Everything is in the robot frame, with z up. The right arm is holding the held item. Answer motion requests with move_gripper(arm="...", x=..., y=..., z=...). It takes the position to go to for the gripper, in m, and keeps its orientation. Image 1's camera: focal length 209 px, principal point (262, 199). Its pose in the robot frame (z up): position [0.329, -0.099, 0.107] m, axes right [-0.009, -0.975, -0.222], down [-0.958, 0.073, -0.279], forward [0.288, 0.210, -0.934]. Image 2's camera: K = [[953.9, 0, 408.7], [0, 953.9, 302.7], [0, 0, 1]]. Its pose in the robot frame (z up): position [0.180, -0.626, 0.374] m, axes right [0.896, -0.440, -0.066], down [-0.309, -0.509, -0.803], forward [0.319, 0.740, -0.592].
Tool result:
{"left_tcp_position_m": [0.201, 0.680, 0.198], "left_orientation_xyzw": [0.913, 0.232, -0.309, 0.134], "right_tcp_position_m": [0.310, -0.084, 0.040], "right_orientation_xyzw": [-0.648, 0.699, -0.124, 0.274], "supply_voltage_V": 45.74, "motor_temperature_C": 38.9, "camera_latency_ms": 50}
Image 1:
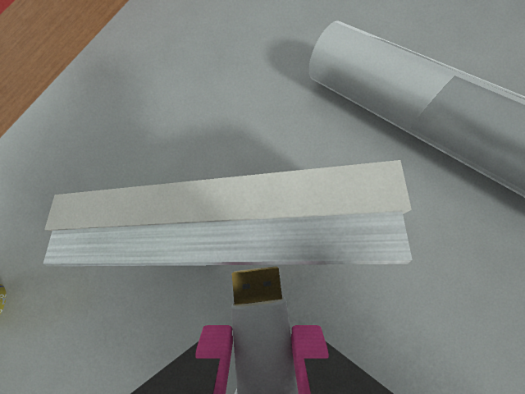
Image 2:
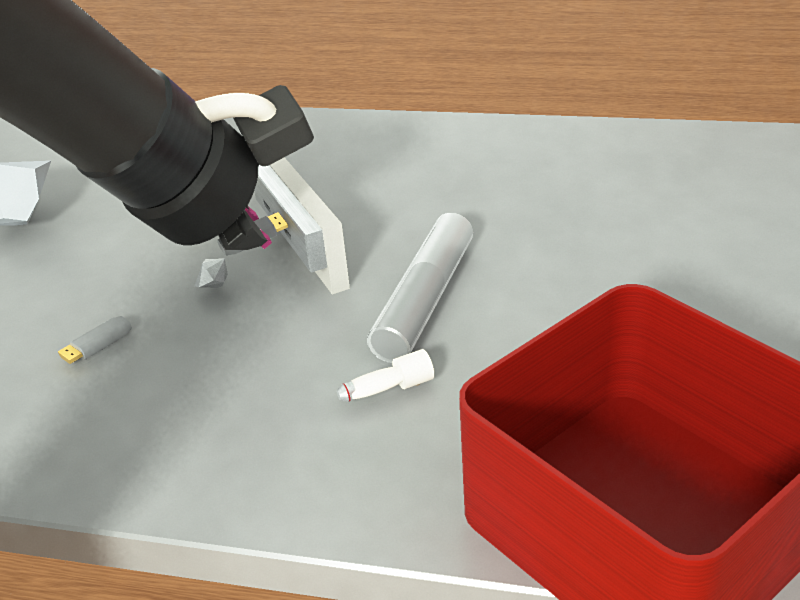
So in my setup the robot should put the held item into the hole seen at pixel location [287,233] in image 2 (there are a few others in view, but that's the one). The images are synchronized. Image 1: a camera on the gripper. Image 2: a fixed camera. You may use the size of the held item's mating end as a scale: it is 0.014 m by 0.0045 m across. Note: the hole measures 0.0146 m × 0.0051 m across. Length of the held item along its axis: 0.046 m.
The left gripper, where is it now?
[0.201, 0.680, 0.198]
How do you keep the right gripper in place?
move_gripper(arm="right", x=0.310, y=-0.084, z=0.040)
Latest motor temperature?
38.9 C
